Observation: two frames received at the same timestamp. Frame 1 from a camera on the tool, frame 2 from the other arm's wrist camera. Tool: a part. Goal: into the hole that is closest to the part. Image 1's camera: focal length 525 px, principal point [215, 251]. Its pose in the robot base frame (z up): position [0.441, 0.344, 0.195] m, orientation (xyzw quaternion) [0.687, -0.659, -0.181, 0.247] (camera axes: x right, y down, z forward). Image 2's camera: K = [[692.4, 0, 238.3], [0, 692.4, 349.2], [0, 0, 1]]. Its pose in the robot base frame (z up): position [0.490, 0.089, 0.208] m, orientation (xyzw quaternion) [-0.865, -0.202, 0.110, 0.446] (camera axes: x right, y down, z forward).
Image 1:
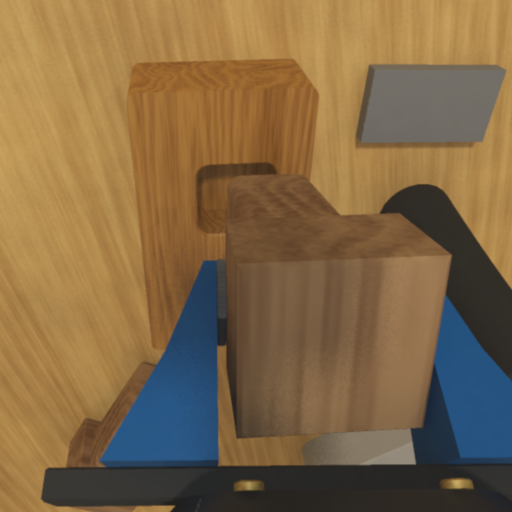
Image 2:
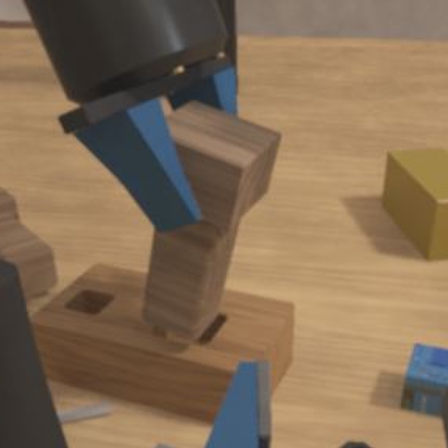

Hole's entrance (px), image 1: [236, 201]
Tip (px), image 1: [268, 214]
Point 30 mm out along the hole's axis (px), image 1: [247, 249]
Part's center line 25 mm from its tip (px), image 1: [281, 241]
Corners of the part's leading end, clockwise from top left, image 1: [227, 176], [310, 173], [306, 250], [227, 254]
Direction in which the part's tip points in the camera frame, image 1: [-0.07, -0.38, 0.92]
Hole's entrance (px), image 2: [189, 324]
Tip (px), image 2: [180, 314]
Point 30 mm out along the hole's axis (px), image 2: [186, 266]
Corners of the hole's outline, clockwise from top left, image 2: [176, 303], [229, 314], [204, 346], [148, 333]
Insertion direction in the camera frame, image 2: [0.01, 0.82, 0.58]
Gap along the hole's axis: 11.2 mm
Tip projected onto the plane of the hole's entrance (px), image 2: [181, 335]
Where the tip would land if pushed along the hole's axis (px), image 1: [263, 198]
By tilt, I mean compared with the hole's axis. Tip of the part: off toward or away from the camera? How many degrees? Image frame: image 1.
Away, 13°
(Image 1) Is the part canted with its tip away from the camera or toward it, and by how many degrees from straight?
Tip away from the camera, 13°
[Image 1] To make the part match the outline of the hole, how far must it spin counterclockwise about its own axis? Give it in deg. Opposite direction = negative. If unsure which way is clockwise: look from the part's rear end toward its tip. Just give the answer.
0
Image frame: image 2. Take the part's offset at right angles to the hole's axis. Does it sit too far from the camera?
No.
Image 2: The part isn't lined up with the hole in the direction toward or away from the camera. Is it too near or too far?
Too near
